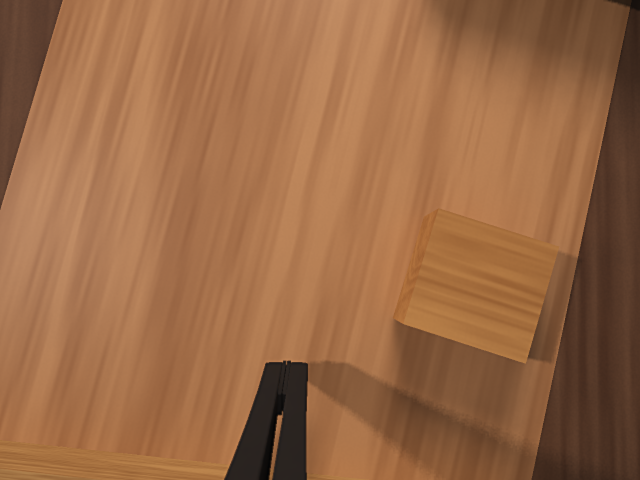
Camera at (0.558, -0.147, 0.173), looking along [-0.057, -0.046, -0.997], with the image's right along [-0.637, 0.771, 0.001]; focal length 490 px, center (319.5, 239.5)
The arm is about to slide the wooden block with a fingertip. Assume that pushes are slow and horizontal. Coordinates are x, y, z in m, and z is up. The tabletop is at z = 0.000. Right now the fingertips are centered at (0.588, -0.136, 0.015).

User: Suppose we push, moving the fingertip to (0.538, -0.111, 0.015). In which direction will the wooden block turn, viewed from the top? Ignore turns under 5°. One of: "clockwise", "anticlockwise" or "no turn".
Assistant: no turn

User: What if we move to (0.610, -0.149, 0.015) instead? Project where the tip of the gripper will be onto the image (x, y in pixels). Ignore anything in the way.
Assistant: (207, 398)
